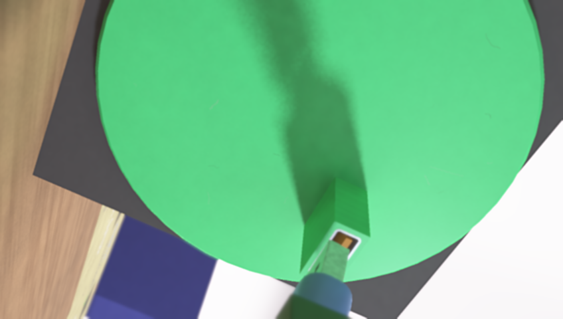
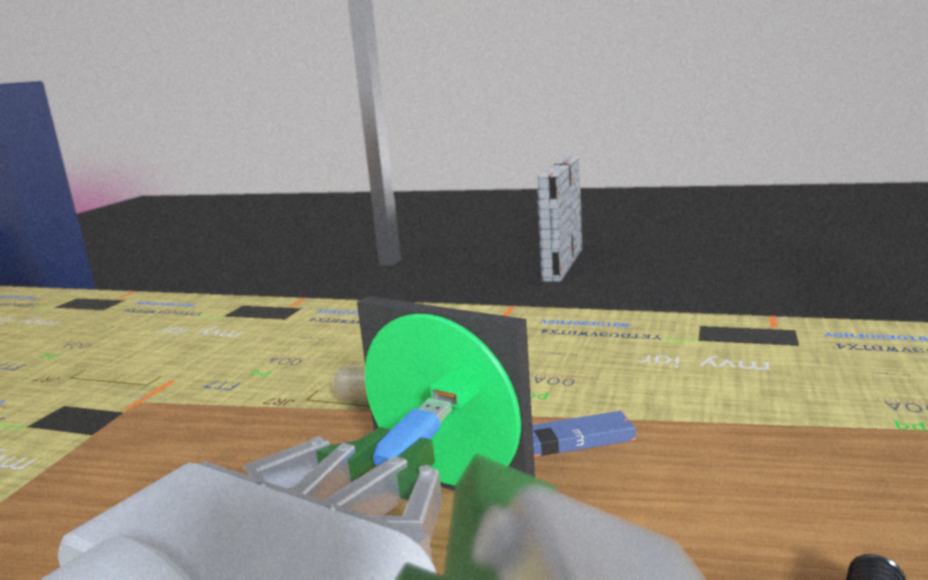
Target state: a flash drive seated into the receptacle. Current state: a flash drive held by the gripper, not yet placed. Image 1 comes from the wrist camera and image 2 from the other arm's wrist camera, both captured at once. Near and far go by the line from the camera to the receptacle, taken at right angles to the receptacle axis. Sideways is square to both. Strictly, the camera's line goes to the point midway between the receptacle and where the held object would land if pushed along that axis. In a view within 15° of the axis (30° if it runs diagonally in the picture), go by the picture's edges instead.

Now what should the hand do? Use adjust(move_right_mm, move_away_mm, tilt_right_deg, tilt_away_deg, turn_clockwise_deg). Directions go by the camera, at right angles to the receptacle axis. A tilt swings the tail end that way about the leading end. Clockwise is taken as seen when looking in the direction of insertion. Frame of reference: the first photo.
adjust(1.6, 0.9, 8, 3, 1)
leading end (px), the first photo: (326, 264)
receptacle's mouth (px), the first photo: (334, 256)
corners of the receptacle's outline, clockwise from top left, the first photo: (338, 230), (359, 239), (330, 281), (309, 272)
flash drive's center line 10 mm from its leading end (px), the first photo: (317, 297)
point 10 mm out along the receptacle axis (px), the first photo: (333, 290)
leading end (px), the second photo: (440, 403)
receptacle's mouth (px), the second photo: (444, 396)
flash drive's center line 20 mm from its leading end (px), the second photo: (415, 429)
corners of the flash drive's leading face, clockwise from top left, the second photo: (428, 397), (450, 401), (452, 410), (430, 405)
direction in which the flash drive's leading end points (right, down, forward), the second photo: [0.51, -0.43, 0.74]
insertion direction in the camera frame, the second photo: [0.54, -0.30, 0.79]
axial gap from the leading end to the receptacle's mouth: 4 mm
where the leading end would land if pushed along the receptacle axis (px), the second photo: (445, 400)
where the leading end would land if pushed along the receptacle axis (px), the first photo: (326, 252)
